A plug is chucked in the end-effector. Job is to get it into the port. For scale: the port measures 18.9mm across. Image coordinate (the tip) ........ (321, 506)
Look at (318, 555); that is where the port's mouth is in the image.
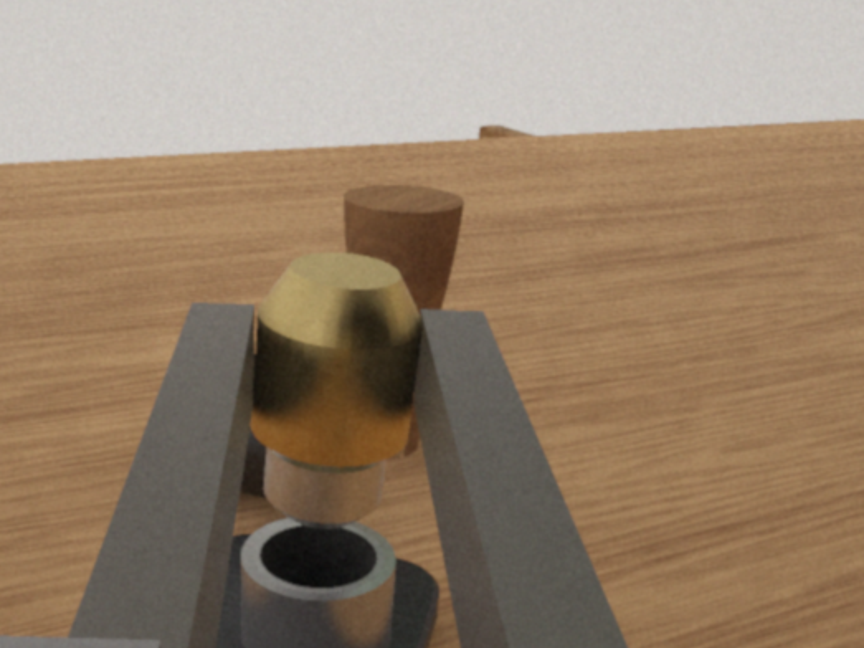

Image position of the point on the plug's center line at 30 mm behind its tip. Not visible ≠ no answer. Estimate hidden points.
(339, 329)
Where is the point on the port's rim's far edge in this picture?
(319, 524)
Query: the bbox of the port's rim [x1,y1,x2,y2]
[259, 524, 376, 588]
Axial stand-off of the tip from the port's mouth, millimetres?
9.0 mm
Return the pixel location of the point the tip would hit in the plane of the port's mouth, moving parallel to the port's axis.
(319, 554)
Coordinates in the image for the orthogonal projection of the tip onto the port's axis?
(320, 506)
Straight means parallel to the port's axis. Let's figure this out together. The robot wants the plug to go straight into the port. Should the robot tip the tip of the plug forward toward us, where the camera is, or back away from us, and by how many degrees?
Forward toward us, 1.7 degrees.
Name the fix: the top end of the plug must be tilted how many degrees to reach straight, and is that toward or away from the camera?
1.7 degrees away from the camera
